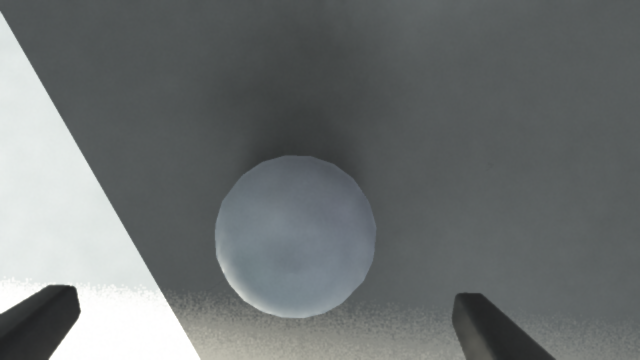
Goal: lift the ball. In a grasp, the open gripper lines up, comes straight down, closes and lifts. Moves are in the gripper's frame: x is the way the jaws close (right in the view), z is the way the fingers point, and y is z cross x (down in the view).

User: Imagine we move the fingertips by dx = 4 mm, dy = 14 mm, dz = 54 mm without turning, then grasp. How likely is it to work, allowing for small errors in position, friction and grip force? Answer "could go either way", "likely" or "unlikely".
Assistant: likely
